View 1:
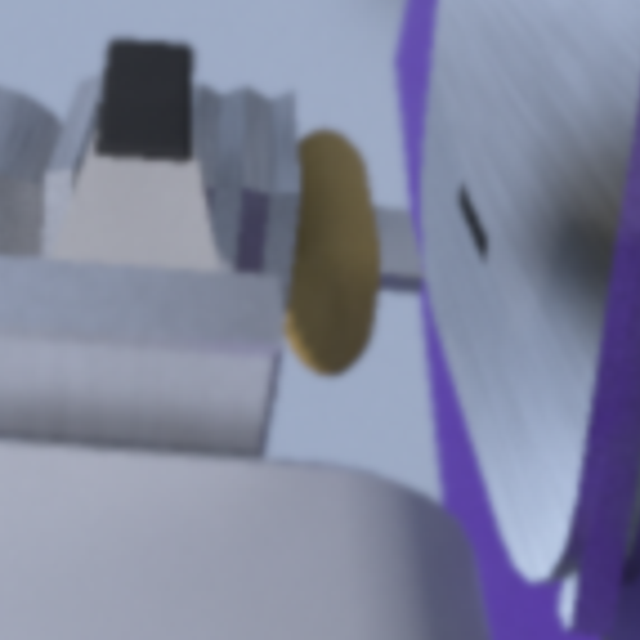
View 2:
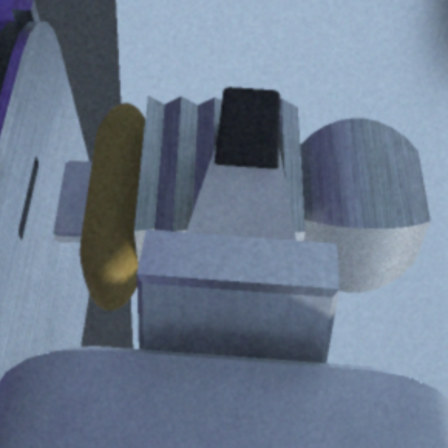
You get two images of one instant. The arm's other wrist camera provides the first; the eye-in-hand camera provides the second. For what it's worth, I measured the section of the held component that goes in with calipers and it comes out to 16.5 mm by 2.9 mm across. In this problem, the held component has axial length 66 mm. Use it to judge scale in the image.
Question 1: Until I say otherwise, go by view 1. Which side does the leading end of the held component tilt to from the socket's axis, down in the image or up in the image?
Down
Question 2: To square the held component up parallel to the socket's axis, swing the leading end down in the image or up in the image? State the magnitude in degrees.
Up, 3 degrees
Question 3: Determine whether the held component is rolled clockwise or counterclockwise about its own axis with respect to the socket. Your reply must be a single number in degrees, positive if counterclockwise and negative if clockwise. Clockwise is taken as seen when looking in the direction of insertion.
-2
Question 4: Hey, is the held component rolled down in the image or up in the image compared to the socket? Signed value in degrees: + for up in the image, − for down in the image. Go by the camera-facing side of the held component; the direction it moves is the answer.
-2
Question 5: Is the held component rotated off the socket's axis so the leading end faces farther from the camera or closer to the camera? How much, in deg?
Closer, 1 degree
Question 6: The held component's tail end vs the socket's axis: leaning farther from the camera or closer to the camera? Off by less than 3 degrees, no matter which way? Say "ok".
ok
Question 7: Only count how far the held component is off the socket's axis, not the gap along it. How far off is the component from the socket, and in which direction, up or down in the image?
3.9 mm down
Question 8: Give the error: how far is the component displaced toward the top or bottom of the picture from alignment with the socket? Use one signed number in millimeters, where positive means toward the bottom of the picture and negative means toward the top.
+3.9 mm
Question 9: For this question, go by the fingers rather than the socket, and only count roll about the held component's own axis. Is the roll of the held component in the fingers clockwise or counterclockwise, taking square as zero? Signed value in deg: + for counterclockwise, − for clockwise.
14
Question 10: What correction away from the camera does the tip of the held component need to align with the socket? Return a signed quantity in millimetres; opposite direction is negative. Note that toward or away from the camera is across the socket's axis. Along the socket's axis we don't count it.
0.8
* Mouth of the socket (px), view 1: [472, 220]
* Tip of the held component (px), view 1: [415, 250]
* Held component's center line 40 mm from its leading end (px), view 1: [88, 217]
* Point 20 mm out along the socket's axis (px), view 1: [307, 211]
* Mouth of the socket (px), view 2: [29, 196]
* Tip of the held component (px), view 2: [60, 200]
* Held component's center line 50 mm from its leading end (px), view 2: [330, 205]
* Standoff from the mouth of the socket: 7.0 mm
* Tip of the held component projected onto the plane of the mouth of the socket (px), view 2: [23, 199]
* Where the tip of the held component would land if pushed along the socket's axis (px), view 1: [473, 253]
